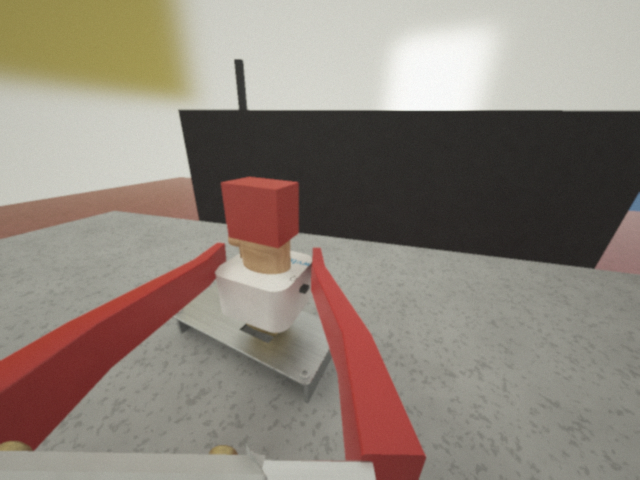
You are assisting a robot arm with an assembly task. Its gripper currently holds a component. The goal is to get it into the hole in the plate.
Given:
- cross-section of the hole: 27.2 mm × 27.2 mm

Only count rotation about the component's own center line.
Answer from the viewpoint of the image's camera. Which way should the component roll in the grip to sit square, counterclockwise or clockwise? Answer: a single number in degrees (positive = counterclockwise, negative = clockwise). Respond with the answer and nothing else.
+23
